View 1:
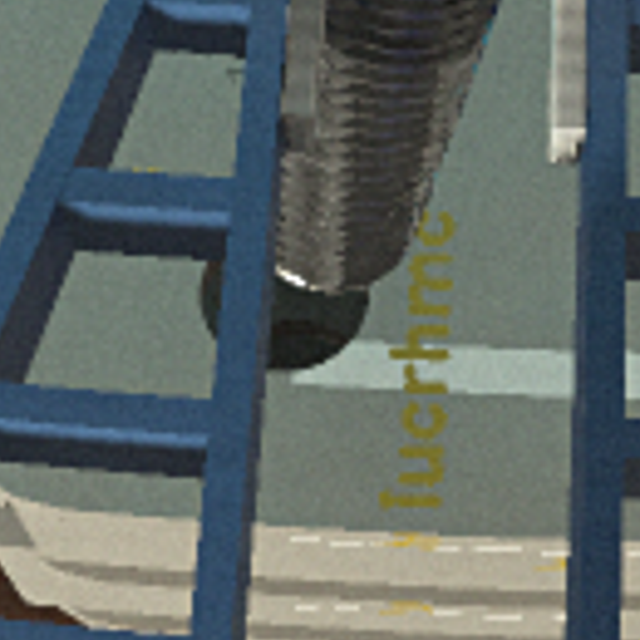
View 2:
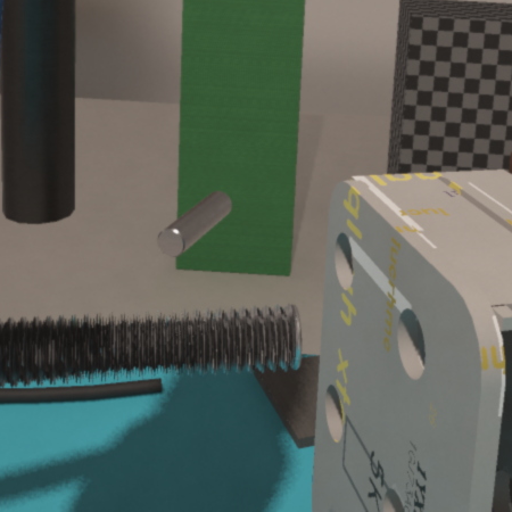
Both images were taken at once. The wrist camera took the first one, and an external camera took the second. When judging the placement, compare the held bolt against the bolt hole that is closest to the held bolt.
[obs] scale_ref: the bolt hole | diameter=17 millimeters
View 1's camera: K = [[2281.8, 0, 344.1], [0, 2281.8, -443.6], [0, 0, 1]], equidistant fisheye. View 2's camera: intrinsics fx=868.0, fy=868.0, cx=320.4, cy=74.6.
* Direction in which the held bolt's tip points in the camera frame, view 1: [-0.10, 0.62, 0.78]
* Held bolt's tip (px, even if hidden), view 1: [330, 213]
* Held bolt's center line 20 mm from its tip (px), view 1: [354, 121]
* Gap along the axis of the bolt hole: 28.1 mm
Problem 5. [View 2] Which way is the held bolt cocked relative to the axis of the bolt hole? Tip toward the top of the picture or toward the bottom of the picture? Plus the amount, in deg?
3° down
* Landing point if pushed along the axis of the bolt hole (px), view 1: [335, 316]
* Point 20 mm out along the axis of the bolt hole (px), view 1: [276, 220]
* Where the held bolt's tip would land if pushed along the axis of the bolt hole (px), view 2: [403, 325]
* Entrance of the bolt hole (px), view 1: [284, 292]
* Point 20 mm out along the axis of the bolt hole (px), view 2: [334, 352]
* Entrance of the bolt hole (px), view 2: [410, 343]
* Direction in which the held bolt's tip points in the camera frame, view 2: [0.98, 0.00, 0.19]
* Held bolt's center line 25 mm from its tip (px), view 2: [193, 342]
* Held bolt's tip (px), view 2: [296, 336]
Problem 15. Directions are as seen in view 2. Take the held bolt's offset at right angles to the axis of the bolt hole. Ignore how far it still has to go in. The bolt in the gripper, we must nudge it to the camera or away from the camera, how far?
To the camera, 3.5 mm.
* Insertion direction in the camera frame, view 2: [0.95, -0.01, 0.31]
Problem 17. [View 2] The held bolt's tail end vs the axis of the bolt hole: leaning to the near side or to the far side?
Far side
